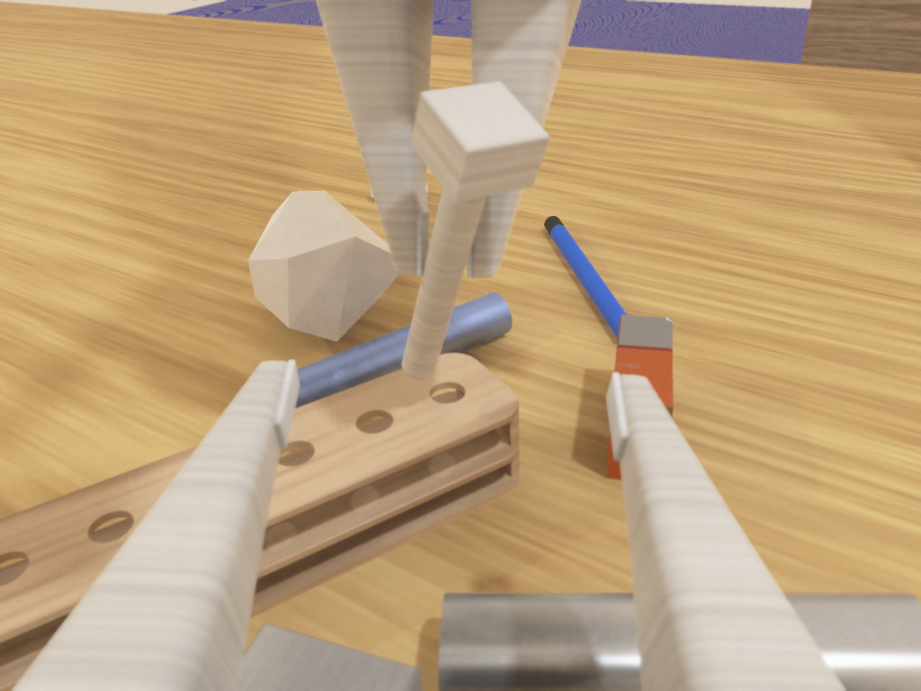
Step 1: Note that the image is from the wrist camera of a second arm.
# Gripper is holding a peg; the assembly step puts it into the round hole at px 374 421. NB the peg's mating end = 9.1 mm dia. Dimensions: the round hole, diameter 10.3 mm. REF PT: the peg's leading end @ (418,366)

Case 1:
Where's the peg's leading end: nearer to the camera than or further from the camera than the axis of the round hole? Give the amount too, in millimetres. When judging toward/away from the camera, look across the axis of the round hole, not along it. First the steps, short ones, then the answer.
Tip at (418,366), round hole at (374,421)
Gap along the axis ≈ 13.4 mm
Pushed straight in, it lands at (422,406)
Its miss has a component of 9.1 px further from the camera
Scale that way ≈ 2.21 px/mm
Offset = 9.1 / 2.21 = 4.1 mm
=> further, 4.1 mm

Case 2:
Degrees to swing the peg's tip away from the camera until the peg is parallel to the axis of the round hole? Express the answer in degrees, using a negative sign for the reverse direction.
-19

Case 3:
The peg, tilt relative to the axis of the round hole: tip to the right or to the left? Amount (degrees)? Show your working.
Tip at (418,366)
50 mm back along its center line: (455,227)
If it were straight, that would be at (400,189)
The difference has a component of 46.5 px to the right
At about 4.4 px/mm, that's 46.5 / 4.4 = 10.6 mm
Its rear end leans asin(10.6 / 50) = 12° that way, so its tip points to the left
=> left, 12 deg

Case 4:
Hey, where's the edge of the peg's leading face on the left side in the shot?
(401,366)

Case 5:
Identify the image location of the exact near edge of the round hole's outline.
(375,433)

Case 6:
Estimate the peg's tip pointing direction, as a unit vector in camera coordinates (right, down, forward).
[-0.20, 0.63, 0.75]

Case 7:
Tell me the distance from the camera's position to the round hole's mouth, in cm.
21.3 cm

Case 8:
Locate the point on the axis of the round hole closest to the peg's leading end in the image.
(368,381)
